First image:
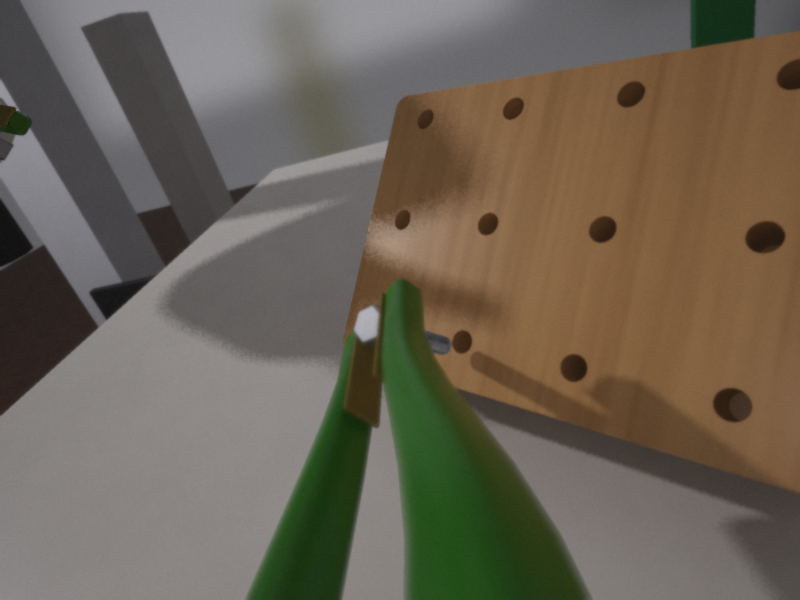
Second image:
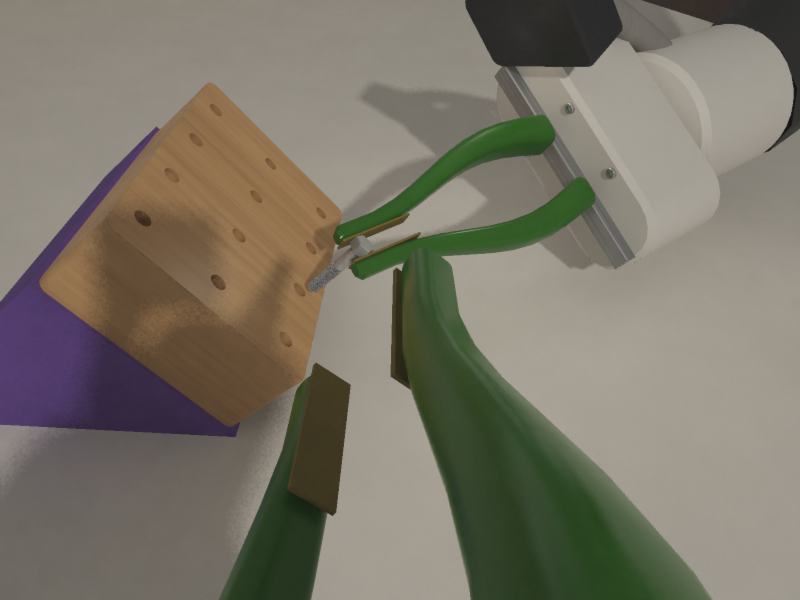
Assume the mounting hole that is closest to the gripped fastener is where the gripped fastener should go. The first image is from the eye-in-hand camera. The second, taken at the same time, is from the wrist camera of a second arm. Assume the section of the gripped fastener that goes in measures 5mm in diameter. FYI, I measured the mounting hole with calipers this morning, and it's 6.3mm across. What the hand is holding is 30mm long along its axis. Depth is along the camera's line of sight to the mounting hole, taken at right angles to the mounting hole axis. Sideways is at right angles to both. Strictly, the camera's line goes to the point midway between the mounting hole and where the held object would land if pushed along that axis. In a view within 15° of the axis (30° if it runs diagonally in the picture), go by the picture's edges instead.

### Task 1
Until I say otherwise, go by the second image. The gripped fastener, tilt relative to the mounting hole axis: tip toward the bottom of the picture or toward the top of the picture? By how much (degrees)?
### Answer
down, 4 degrees

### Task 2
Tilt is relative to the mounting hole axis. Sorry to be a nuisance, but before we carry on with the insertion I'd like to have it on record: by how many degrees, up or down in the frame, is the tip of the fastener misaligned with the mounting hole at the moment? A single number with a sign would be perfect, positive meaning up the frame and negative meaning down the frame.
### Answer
-4°
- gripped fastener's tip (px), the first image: [443, 345]
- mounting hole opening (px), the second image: [299, 289]
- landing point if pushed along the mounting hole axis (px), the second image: [302, 295]
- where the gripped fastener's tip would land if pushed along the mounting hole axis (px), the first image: [455, 348]
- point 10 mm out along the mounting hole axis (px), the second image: [317, 276]
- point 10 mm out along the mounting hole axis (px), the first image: [439, 337]
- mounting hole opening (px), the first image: [462, 341]
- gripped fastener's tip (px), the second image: [312, 288]
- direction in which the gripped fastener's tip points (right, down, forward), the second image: [-0.73, 0.55, 0.41]

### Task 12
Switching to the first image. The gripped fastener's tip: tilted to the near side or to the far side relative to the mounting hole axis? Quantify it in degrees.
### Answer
far side, 2 degrees

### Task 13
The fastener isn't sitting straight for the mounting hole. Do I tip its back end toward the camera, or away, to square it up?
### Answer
Away
